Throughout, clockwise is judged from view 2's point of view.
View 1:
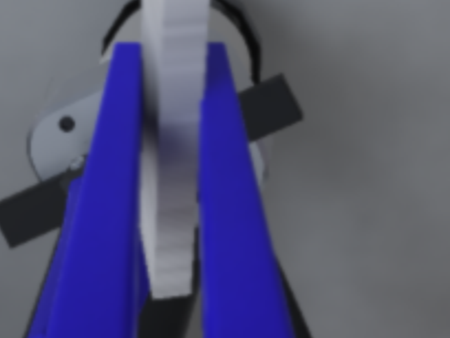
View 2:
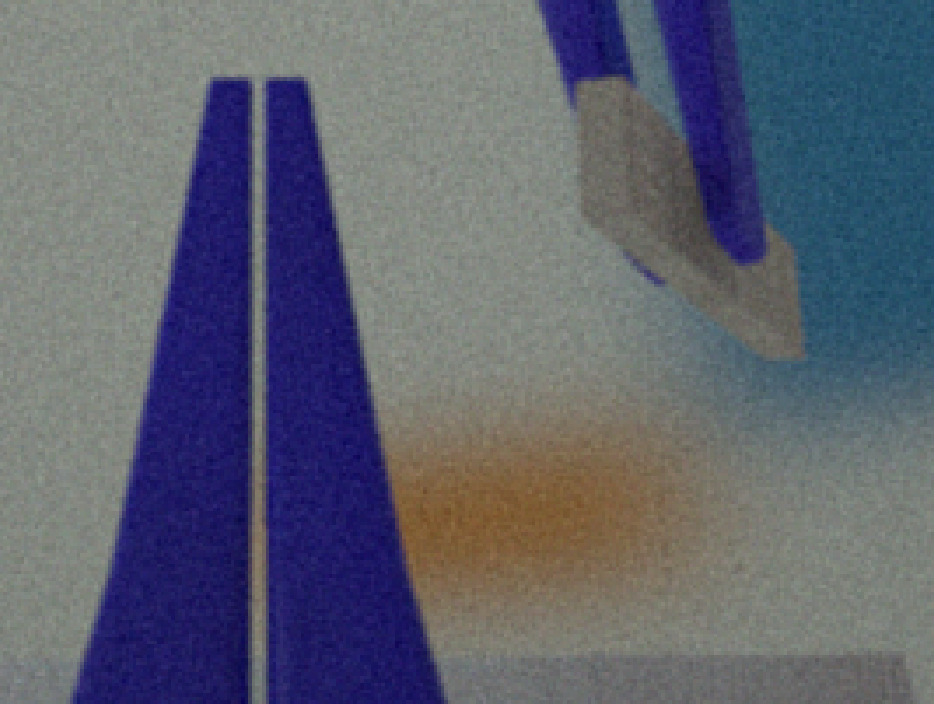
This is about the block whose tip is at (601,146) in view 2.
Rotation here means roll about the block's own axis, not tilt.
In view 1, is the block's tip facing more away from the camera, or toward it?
Away

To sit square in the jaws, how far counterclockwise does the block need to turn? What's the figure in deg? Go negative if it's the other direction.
9.8

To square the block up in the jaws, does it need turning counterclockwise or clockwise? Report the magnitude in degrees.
9.8° counterclockwise
